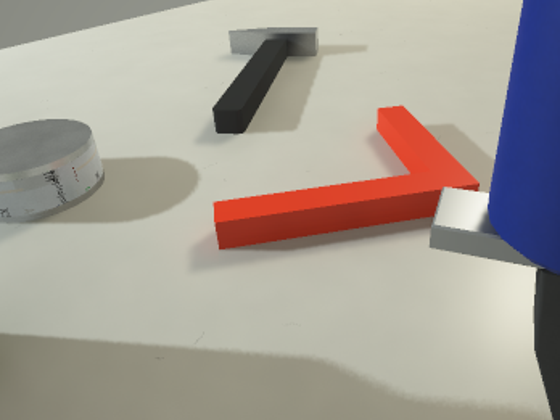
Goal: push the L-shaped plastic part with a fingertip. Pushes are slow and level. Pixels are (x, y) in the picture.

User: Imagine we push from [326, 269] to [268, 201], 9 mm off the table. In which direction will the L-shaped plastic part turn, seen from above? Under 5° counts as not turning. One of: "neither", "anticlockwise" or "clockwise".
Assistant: clockwise
